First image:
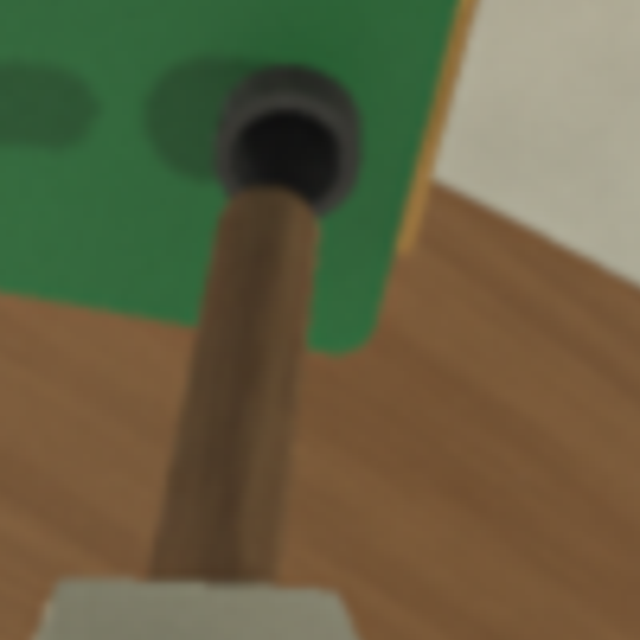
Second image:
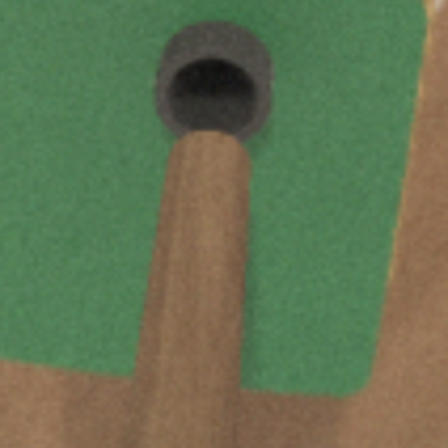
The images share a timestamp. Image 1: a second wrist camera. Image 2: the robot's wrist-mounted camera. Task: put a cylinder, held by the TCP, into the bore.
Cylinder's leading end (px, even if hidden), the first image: (269, 226)
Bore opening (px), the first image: (286, 160)
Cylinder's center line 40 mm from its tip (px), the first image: (219, 545)
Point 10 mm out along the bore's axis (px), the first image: (279, 216)
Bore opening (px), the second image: (212, 98)
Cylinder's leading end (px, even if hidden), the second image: (209, 159)
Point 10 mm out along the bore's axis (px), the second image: (206, 147)
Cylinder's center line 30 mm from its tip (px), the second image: (188, 362)
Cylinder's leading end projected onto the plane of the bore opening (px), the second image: (216, 104)
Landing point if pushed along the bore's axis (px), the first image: (277, 162)

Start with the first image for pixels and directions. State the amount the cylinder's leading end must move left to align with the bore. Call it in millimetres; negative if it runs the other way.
-1

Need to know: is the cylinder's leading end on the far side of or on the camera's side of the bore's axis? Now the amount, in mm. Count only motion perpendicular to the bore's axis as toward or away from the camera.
0 mm

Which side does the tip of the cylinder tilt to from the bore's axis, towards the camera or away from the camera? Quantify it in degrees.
Towards, 0.4 degrees
